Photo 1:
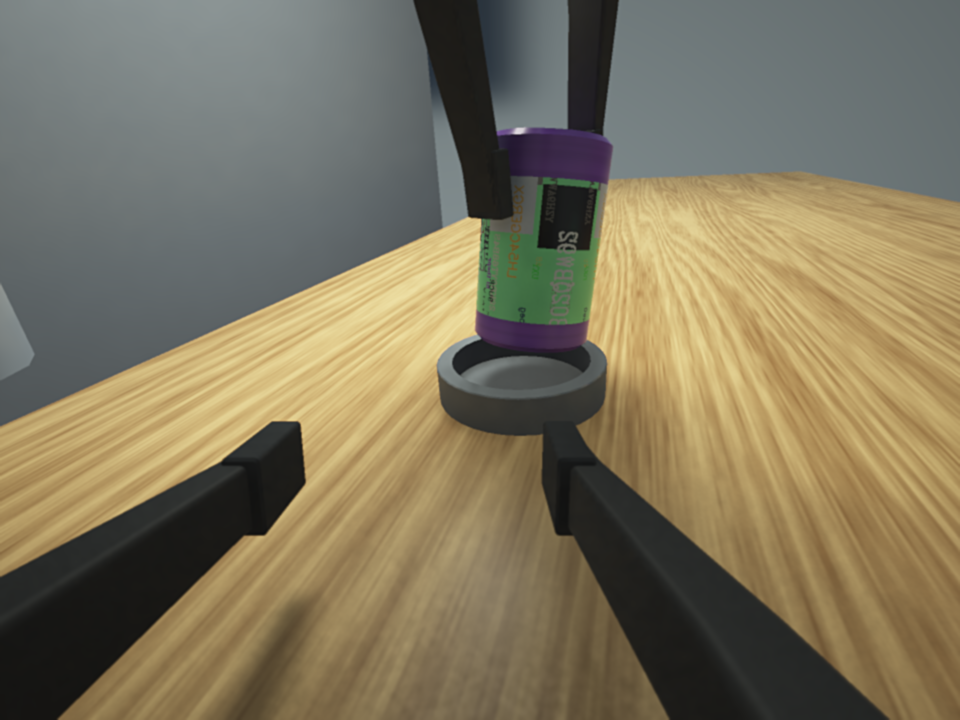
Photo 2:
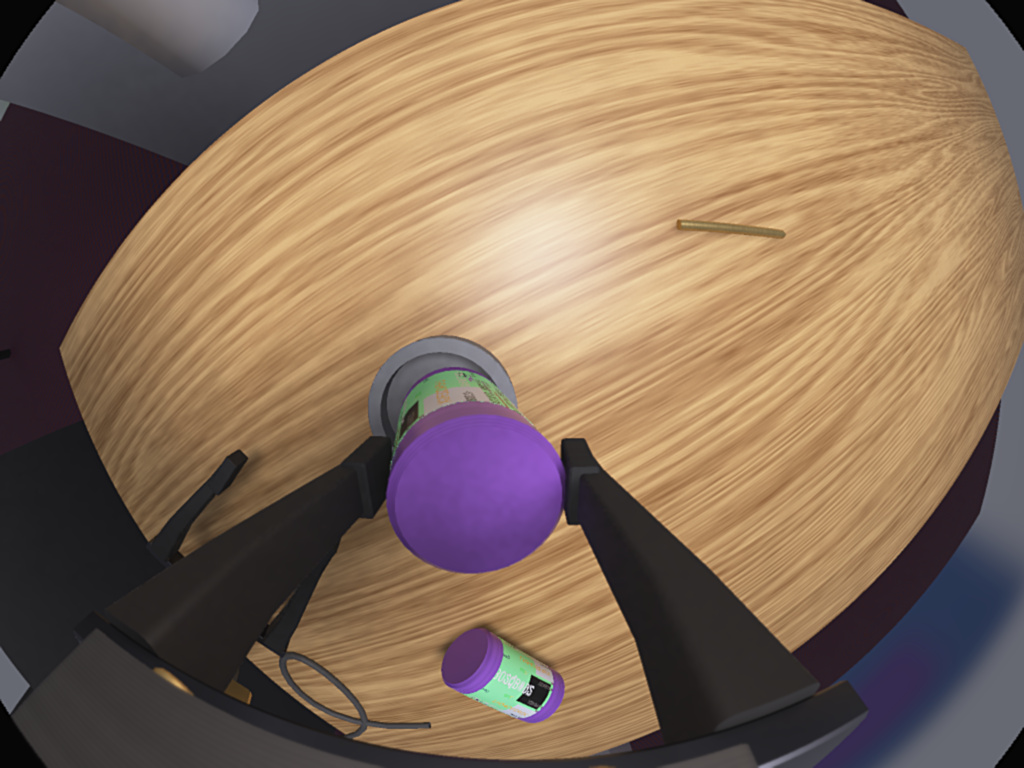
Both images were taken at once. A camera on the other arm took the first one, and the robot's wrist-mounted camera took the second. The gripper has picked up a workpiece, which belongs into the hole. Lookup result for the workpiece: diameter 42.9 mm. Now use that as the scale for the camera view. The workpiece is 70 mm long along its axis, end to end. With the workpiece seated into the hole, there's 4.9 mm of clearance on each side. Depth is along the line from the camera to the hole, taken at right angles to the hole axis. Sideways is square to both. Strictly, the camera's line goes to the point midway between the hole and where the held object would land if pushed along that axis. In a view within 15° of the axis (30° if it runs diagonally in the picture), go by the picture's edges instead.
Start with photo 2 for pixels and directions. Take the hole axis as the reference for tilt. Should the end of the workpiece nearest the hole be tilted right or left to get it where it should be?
right

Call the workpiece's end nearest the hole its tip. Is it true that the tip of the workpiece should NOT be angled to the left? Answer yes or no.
yes

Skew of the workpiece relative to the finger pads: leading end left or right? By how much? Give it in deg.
15 deg left

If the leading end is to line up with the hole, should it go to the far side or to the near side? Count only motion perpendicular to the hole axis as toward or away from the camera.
far side

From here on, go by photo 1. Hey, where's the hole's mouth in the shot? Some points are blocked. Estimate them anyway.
(520, 357)

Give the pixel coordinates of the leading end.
(529, 338)

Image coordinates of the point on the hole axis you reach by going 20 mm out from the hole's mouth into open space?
(519, 307)

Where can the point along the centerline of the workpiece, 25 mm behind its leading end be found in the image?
(536, 272)

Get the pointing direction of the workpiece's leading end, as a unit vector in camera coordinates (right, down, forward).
[-0.06, 0.95, 0.30]

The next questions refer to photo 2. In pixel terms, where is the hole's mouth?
(441, 415)

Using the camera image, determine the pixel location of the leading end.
(453, 419)

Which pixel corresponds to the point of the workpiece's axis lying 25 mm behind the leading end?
(459, 440)

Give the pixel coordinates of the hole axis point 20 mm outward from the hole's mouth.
(434, 430)

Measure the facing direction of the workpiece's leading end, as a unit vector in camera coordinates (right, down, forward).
[-0.25, -0.21, 0.94]

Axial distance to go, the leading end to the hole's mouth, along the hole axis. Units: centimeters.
0.61 cm

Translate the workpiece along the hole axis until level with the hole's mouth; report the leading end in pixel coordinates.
(454, 415)

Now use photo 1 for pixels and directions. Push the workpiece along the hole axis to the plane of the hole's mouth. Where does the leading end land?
(529, 352)

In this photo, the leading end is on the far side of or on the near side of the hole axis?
far side

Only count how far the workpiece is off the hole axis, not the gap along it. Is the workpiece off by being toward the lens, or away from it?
Away from the lens, 4.4 mm.

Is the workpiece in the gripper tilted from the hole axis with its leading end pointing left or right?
left

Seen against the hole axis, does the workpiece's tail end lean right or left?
right
